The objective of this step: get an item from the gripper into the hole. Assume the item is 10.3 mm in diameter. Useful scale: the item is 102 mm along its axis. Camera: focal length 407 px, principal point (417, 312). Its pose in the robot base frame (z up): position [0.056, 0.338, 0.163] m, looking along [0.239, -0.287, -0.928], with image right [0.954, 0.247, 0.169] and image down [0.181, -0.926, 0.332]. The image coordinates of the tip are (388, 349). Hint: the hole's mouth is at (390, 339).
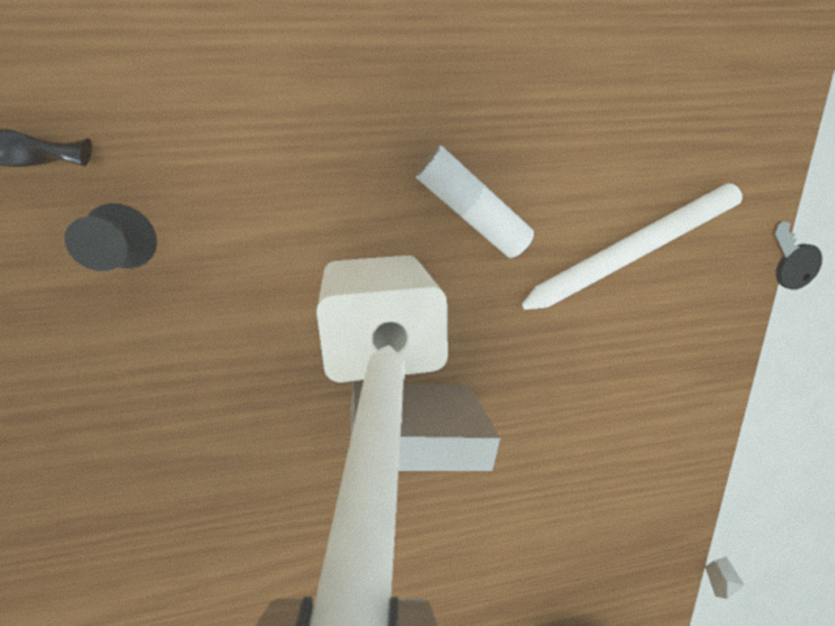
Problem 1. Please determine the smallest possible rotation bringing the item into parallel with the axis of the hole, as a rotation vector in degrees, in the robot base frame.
[-6, 9, 0]

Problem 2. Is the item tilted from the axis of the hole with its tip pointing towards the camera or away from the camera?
Towards

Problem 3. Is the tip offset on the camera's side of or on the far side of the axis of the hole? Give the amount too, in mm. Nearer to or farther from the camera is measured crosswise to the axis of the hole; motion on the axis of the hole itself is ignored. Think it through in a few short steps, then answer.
Tip at (388, 349), hole at (390, 339)
Gap along the axis ≈ 3.7 mm
Pushed straight in, it lands at (386, 344)
Its miss has a component of 4.6 px away from the camera
Scale that way ≈ 2.94 px/mm
Offset = 4.6 / 2.94 = 1.6 mm
Answer: Far side, 1.6 mm

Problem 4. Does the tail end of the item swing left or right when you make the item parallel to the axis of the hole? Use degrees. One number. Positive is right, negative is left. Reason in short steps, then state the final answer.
Tip at (388, 349)
50 mm back along its center line: (370, 475)
If it were straight, that would be at (415, 459)
The difference has a component of 47.6 px left
At about 5.33 px/mm, that's 47.6 / 5.33 = 8.9 mm
Its tail end leans asin(8.9 / 50) = 10° that way, so its tip points right
Answer: 10

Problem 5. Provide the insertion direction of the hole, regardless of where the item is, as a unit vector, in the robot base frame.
[0.00, 0.00, -1.00]

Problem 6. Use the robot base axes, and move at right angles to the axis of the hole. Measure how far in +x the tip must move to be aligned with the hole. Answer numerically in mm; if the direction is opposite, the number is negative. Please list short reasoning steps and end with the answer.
Move right ≈ 1.5 mm, along [0.90, 0.45, 0.00]
Move away from the camera ≈ -1.6 mm, along [0.45, -0.90, 0.00]
x: 1.5 × 0.9 + -1.6 × 0.45 = 0.6 mm
Answer: 0.6

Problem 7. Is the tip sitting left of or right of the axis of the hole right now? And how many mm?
Left, 1.5 mm

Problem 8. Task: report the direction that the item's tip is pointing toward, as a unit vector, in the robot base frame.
[0.15, 0.10, -0.98]
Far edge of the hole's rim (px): (394, 354)
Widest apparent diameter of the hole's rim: 36 px
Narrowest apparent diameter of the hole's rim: 32 px
